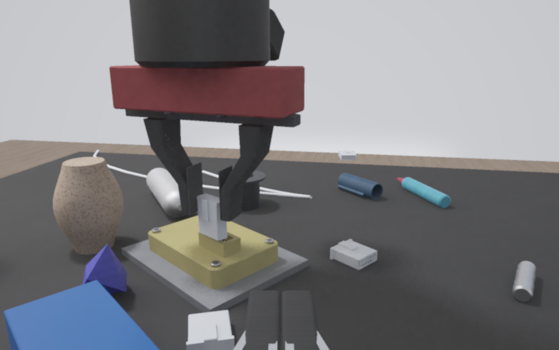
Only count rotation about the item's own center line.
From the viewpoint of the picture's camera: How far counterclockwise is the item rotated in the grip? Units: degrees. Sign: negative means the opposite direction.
-23
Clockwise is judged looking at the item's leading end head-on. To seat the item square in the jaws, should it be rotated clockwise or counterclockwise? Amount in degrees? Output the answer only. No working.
clockwise, 23 deg
